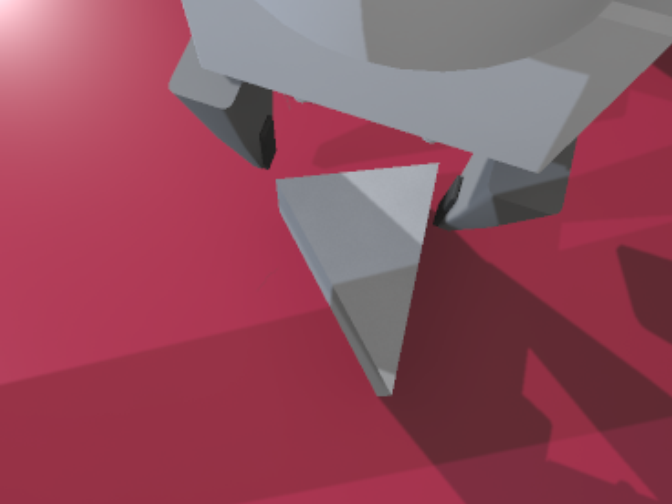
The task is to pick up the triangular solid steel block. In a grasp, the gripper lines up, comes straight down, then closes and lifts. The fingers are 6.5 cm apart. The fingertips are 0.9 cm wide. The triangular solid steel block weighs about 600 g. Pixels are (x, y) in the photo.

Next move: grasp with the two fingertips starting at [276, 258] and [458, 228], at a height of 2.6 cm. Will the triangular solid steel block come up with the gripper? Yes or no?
Yes
